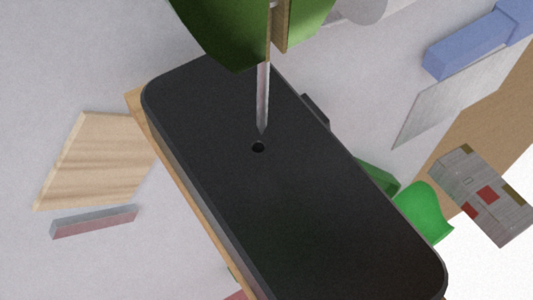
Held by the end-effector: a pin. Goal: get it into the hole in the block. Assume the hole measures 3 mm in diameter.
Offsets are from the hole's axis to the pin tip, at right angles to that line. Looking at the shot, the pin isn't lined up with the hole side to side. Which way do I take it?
Left
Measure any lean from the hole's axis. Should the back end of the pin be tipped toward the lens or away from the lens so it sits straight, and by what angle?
Toward the lens, 4°
